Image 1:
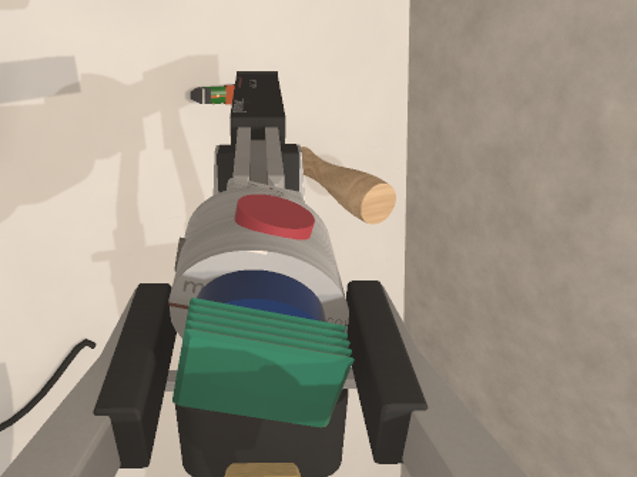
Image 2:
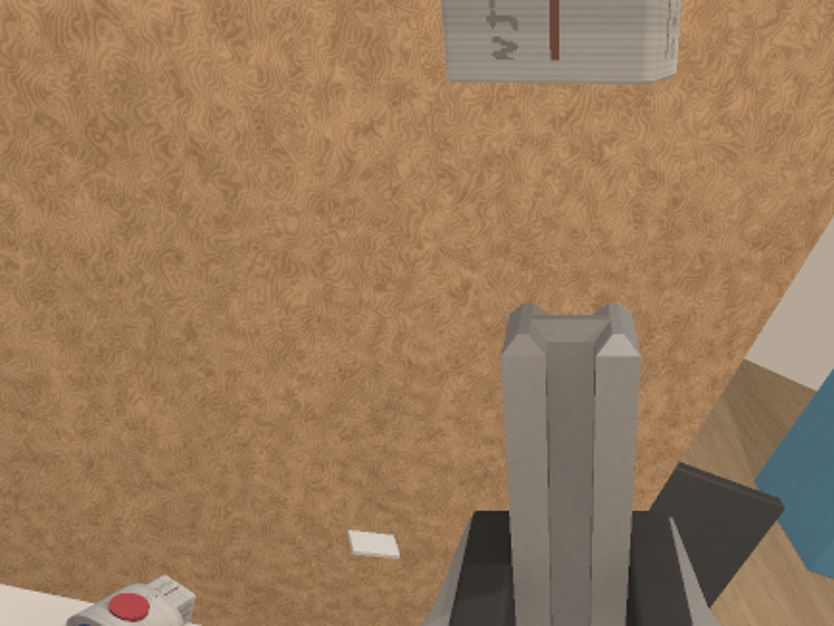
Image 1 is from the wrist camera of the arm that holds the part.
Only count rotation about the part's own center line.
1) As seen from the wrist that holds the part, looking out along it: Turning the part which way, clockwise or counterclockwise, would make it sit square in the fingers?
Counterclockwise
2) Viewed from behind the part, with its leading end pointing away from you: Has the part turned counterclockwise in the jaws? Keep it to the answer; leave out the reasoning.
No
